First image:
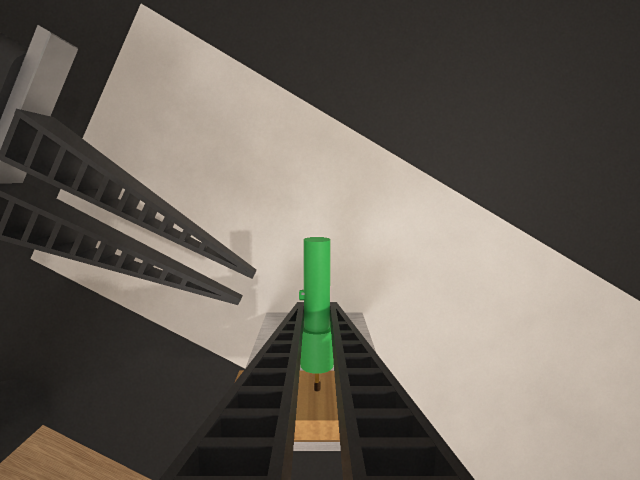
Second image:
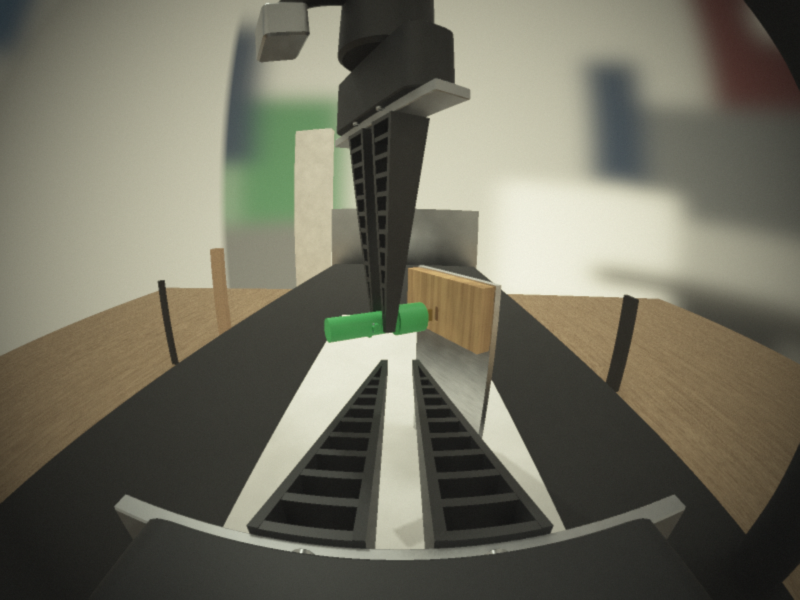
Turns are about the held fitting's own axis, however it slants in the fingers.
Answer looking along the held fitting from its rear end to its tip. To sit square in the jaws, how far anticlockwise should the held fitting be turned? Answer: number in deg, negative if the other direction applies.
0
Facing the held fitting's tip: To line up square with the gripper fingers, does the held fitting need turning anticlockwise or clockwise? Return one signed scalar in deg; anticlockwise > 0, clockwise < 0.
0
